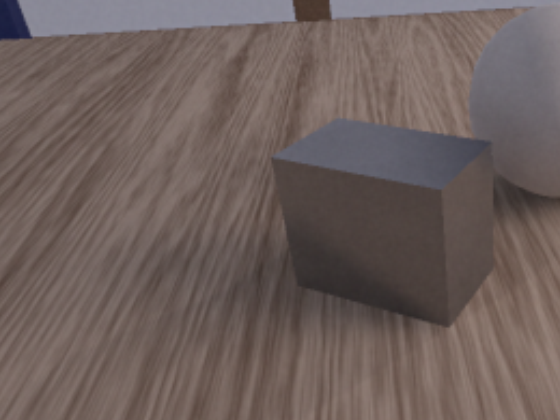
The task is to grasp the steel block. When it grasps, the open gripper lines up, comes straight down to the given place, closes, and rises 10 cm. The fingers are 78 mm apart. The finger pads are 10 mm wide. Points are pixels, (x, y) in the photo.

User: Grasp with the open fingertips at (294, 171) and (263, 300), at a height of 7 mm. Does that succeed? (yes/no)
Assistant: no
